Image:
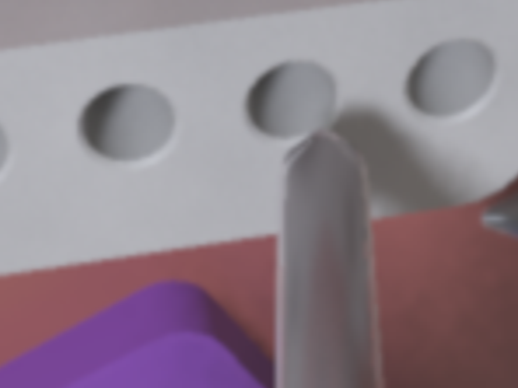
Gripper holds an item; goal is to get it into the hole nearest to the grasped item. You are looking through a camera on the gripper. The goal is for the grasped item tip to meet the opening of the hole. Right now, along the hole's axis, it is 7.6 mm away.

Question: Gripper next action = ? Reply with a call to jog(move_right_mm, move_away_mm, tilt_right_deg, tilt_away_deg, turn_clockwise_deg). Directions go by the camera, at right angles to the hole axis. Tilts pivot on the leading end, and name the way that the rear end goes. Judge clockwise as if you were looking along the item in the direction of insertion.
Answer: jog(-2.4, 0.0, 8, 16, 0)
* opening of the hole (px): [293, 105]
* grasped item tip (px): [322, 138]
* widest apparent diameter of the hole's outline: 92 px
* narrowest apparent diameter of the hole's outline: 74 px
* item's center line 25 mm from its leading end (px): [325, 241]
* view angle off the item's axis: 28°
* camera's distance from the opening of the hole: 19.9 cm
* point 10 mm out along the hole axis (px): [308, 156]
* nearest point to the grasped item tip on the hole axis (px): [304, 144]
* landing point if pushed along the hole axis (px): [310, 99]
